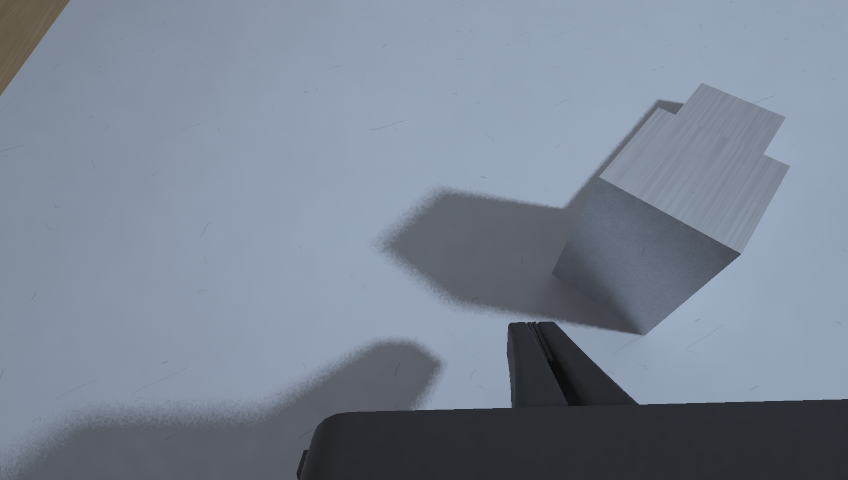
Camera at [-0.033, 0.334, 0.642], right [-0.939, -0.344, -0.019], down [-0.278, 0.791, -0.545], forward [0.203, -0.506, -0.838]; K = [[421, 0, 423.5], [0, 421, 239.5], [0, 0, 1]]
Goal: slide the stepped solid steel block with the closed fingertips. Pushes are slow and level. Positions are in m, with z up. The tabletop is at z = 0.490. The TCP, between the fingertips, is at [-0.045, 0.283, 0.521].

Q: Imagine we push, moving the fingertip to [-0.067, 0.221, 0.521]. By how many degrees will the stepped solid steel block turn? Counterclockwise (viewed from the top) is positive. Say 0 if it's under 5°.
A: -7

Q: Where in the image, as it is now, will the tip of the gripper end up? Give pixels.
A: [626, 201]

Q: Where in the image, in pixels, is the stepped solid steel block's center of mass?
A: [669, 201]

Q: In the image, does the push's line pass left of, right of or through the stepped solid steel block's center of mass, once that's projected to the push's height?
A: Left of it

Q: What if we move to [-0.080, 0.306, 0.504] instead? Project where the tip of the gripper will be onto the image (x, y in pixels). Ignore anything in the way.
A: [622, 474]

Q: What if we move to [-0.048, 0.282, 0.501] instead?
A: [526, 358]

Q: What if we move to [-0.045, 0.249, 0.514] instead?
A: [547, 255]

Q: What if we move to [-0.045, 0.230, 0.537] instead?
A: [574, 173]
